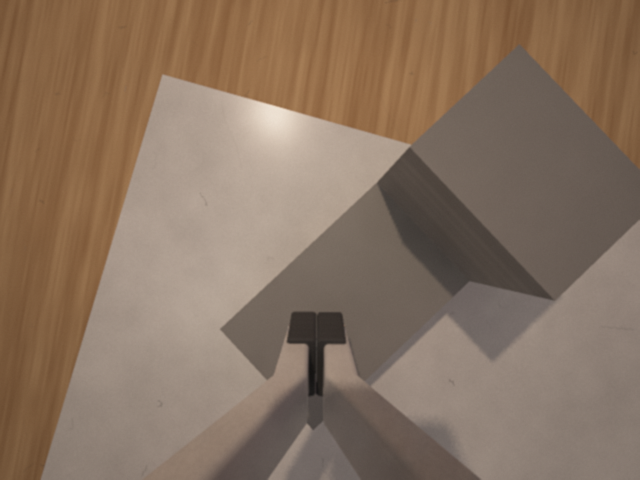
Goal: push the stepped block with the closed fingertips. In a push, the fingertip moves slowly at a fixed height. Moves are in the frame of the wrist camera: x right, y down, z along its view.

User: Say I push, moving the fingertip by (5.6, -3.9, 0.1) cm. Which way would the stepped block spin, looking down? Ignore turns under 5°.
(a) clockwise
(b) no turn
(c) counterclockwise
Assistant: b

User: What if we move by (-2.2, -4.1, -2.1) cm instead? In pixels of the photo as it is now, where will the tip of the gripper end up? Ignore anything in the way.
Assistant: (232, 208)

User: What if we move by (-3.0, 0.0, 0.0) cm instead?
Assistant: (228, 337)

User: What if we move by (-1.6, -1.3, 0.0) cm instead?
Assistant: (268, 300)

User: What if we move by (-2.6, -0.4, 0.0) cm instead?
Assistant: (240, 326)

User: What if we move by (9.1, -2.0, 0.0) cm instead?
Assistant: (585, 277)
